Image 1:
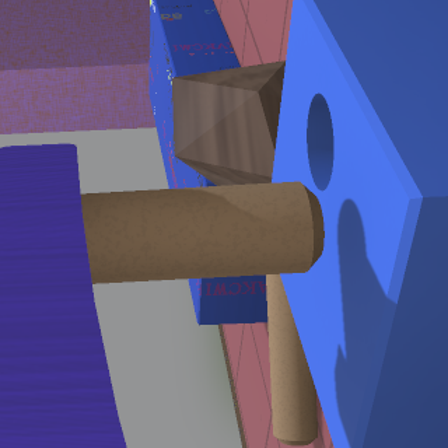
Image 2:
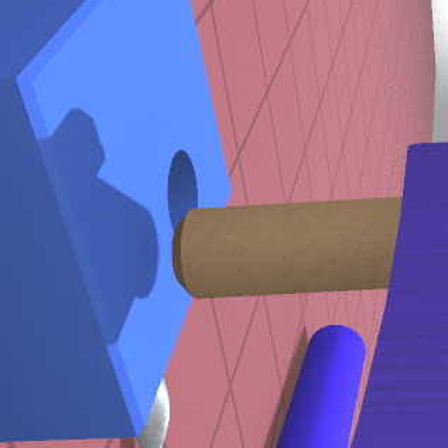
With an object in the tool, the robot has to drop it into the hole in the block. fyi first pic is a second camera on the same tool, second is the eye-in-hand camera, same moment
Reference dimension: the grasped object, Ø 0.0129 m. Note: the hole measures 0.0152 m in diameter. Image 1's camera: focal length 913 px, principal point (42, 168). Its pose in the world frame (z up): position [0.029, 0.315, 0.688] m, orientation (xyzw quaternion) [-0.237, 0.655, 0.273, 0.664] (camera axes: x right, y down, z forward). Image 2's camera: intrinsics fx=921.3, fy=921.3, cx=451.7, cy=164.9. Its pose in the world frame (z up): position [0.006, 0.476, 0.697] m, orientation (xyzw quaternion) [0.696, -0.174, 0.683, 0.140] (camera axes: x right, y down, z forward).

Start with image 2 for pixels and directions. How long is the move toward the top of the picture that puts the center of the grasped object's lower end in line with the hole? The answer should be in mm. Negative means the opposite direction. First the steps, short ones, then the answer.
Leading end at (182, 254), hole at (183, 196)
Gap along the axis ≈ 4.7 mm
Pushed straight in, it lands at (149, 255)
Its miss has a component of 56.9 px toward the bottom of the picture
Scale that way ≈ 6.59 px/mm
Offset = 56.9 / 6.59 = 8.6 mm
Answer: 8.6
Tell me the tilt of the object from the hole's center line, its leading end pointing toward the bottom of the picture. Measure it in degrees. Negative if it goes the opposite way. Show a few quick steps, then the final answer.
Leading end at (182, 254)
20 mm back along its center line: (320, 246)
If it were straight, that would be at (321, 248)
The difference has a component of 2.0 px toward the top of the picture
At about 7.05 px/mm, that's 2.0 / 7.05 = 0.3 mm
Its tail end leans asin(0.3 / 20) = 1° that way, so its leading end points toward the bottom of the picture
Answer: 1
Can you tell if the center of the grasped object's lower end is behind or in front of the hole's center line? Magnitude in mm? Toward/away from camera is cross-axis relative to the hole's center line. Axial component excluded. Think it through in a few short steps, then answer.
Image 2: leading end at (182, 254), hole at (183, 196)
Image 1: leading end at (315, 226), hole at (319, 142)
Let g be the gap along the axis, d the offset away from image 2's camera, and s the offset downward in image 2
s ≈ 8.6 mm
In image 2 it looks -0.5 mm out along the axis: 0.95 g + 0.31 d - 0.01 s = -0.5
In image 1 it looks 11.8 mm across the axis (down is positive): -0.94 d - 0.34 s = 11.8
Solving: g = 4.7 mm, d = -15.7 mm
Answer: in front, 15.7 mm
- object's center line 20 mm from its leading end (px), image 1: (173, 233)
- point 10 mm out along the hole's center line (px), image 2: (245, 194)
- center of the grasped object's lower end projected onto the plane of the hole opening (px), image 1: (349, 224)
